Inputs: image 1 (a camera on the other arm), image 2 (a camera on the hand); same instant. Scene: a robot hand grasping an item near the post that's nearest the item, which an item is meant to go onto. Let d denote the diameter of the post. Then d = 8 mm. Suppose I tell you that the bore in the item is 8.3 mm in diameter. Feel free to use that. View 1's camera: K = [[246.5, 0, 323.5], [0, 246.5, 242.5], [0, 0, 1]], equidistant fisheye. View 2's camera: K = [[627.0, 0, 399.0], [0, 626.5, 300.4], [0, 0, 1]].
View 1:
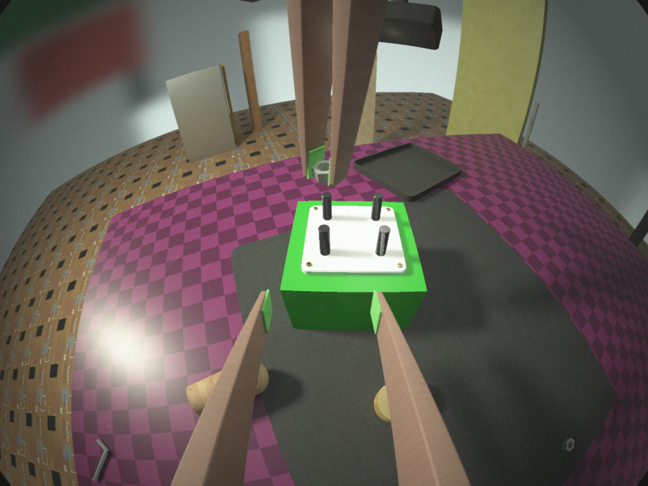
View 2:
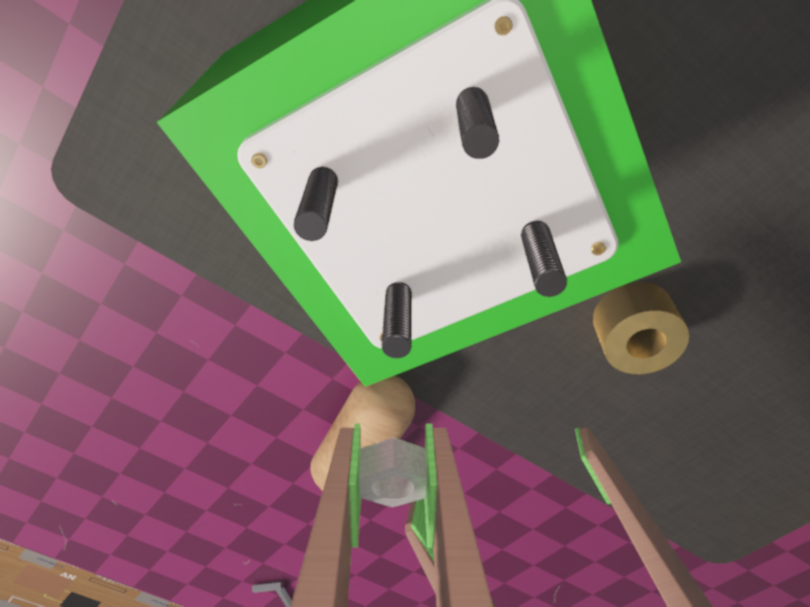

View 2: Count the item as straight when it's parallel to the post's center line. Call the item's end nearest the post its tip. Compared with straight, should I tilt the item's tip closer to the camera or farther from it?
Farther from the camera.
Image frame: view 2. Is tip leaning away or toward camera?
toward
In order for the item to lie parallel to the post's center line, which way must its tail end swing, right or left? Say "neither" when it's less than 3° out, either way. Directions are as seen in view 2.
neither
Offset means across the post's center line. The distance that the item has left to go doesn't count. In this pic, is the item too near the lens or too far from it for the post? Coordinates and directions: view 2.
Too near
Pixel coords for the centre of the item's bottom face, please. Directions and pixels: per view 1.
(325, 176)
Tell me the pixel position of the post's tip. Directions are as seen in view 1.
(323, 227)
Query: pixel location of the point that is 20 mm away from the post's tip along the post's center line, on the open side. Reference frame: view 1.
(322, 204)
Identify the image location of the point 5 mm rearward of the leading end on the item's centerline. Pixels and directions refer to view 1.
(324, 169)
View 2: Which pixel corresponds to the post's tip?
(396, 347)
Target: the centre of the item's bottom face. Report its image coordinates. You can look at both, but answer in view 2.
(393, 457)
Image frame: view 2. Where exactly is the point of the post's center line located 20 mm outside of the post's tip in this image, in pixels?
(394, 404)
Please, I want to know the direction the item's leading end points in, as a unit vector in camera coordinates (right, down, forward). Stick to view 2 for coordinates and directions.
[0.00, -0.69, 0.72]
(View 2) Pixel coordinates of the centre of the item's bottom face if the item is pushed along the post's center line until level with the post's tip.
(397, 335)
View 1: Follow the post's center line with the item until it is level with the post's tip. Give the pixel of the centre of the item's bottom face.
(327, 224)
